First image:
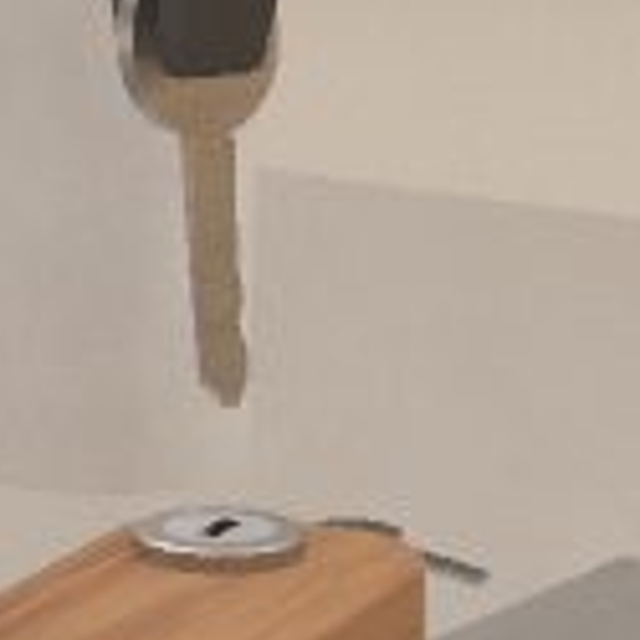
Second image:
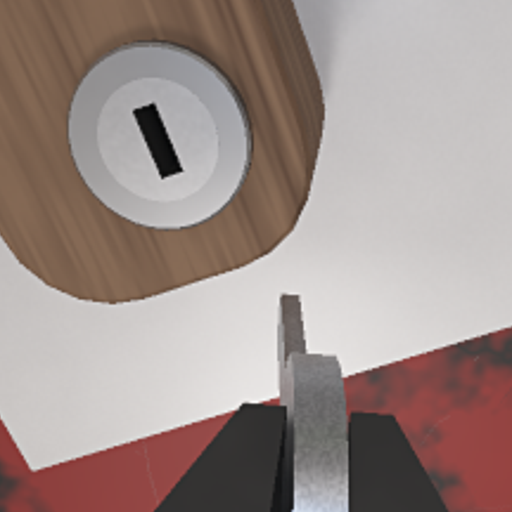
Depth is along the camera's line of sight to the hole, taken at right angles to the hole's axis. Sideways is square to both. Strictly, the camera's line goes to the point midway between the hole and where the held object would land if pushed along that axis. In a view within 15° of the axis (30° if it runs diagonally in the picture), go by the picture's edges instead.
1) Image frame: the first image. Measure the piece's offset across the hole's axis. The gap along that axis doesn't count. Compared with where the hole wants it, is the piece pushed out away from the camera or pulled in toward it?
Pushed out
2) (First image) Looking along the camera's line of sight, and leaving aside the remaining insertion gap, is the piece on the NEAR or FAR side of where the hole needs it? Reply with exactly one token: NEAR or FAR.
FAR
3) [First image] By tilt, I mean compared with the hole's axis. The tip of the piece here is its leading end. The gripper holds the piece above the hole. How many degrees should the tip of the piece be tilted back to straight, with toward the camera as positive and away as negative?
-3°
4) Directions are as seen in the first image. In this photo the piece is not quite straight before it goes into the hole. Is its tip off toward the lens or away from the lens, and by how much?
Toward the lens, 3°
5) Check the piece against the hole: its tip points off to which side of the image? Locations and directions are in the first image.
Right
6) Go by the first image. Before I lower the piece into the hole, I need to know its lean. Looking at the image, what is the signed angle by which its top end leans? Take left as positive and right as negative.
6°
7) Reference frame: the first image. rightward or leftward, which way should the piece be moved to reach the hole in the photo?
leftward
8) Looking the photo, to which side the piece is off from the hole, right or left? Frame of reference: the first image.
Right
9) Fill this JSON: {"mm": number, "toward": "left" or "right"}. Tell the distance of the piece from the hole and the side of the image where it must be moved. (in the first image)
{"mm": 1, "toward": "left"}
